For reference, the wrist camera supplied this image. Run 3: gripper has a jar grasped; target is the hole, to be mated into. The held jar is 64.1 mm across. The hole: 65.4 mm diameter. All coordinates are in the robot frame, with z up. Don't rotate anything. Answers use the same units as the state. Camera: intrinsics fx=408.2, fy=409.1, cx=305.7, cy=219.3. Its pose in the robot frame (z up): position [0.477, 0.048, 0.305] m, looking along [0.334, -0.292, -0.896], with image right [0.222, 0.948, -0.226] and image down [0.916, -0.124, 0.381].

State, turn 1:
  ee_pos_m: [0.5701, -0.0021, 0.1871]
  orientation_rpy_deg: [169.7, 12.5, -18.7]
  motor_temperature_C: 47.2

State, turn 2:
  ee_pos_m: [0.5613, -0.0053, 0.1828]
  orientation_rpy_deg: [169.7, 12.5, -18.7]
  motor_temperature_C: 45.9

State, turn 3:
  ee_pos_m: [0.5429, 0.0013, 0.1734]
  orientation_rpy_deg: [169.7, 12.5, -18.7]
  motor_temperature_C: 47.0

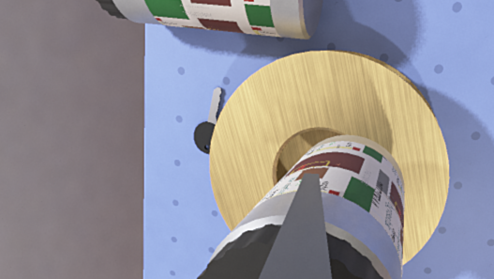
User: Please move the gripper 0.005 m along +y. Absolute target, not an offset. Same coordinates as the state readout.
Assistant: [0.5429, 0.0063, 0.1734]
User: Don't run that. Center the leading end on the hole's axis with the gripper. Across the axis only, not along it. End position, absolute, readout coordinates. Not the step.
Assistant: [0.5437, -0.0230, 0.1734]
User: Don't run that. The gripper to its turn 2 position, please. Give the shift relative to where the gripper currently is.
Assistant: [0.0184, -0.0066, 0.0094]
